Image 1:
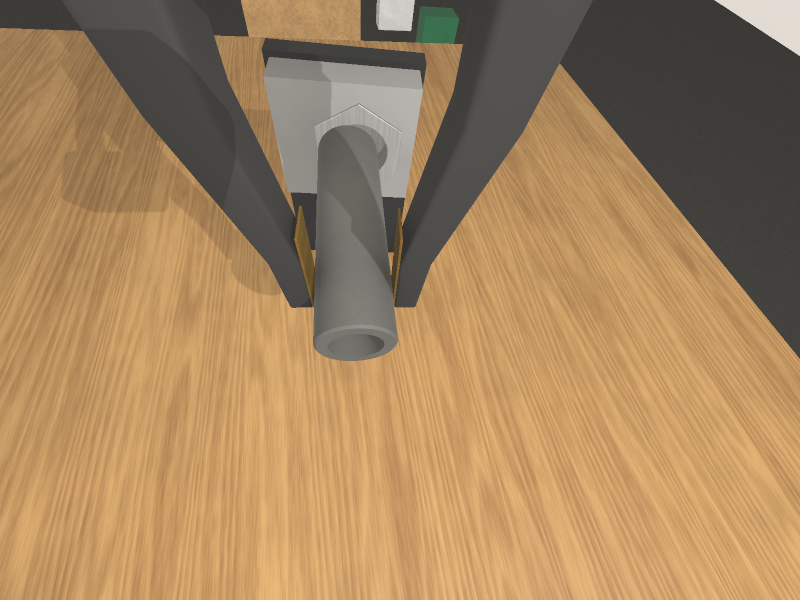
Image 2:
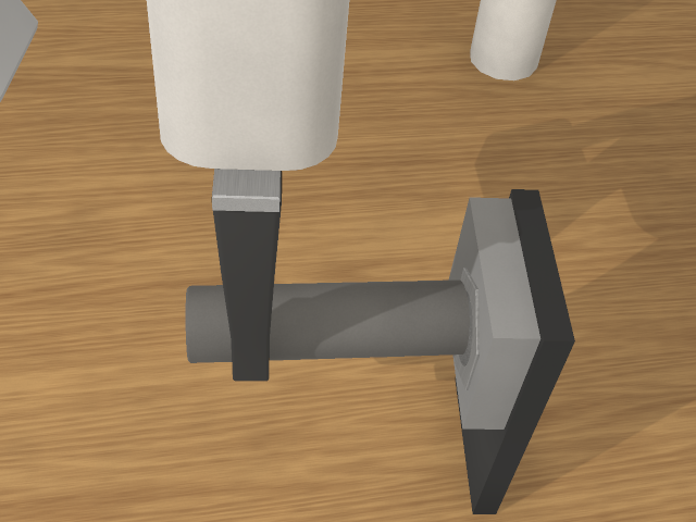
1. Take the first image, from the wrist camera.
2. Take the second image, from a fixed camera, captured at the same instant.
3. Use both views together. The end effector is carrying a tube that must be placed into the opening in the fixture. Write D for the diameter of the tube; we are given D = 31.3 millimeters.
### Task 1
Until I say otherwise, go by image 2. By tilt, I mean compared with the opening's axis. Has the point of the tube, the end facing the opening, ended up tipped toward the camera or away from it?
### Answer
Away from it
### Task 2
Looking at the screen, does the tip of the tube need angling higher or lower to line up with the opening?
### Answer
Lower
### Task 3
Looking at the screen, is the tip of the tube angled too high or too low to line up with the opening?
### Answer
Too high
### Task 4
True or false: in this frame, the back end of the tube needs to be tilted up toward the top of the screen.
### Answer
True
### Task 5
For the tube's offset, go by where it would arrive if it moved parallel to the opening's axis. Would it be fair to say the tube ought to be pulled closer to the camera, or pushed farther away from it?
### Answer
pulled
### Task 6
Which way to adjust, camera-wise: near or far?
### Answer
Near.
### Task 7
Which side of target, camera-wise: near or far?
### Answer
Far.
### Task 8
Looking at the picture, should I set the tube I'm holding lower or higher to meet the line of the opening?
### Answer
lower
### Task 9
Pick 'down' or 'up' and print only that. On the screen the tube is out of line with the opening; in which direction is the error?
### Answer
up
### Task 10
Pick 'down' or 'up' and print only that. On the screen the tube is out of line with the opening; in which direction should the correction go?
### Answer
down
